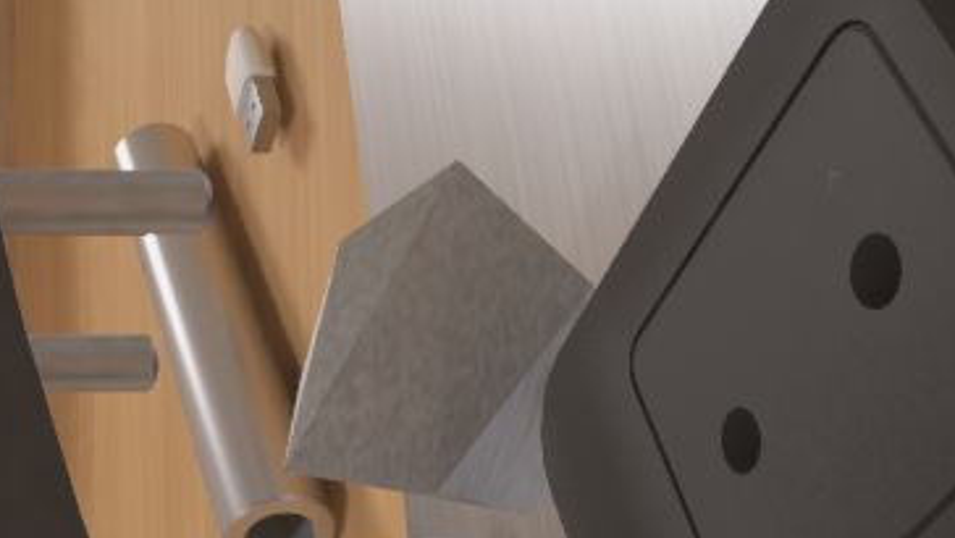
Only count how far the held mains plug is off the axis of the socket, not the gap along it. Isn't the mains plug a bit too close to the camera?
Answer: No
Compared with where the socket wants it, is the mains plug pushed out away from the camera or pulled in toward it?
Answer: Pushed out
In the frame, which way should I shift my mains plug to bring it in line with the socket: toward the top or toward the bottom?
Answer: bottom
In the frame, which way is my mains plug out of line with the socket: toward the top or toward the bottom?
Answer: top
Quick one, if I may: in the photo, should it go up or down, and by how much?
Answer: Down, 5.4 mm
